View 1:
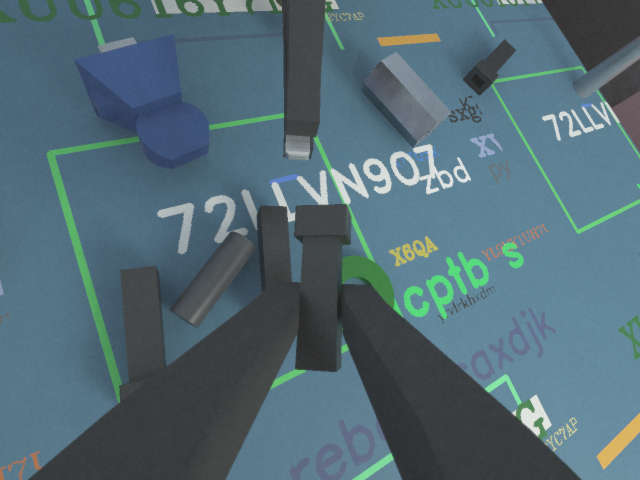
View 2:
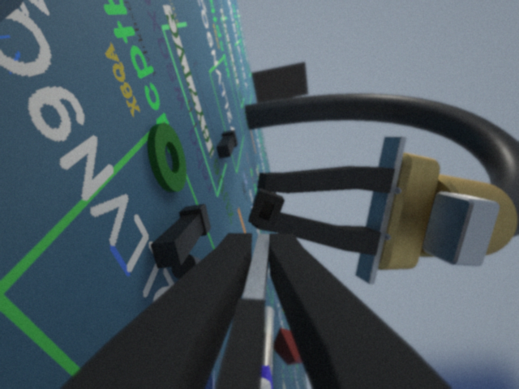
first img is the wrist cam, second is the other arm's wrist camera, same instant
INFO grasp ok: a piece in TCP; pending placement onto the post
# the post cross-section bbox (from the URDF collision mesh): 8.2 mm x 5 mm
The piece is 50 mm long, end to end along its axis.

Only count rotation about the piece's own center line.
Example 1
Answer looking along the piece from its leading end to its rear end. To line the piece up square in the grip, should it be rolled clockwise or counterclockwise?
counterclockwise
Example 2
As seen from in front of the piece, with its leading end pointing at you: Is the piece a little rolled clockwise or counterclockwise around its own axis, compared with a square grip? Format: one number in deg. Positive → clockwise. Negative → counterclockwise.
+11
